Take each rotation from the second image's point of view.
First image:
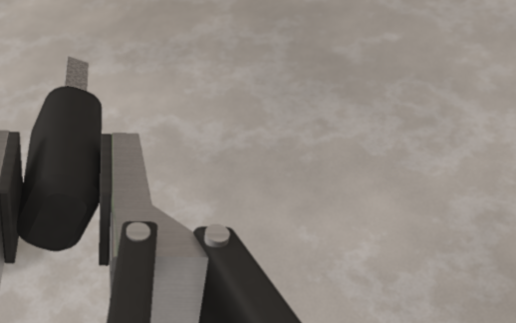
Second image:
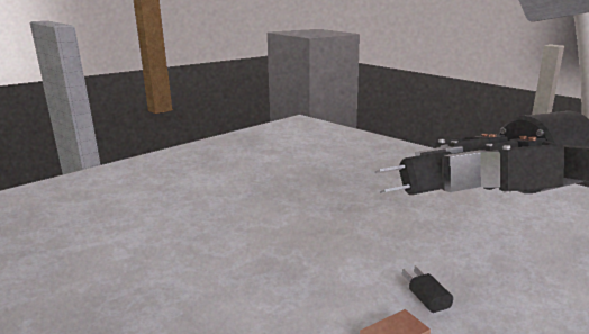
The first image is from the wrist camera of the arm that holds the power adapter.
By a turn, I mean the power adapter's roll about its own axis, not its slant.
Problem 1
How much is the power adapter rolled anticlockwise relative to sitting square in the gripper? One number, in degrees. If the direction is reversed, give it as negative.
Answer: 20
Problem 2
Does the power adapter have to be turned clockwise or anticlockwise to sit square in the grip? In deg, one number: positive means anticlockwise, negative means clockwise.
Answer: -20
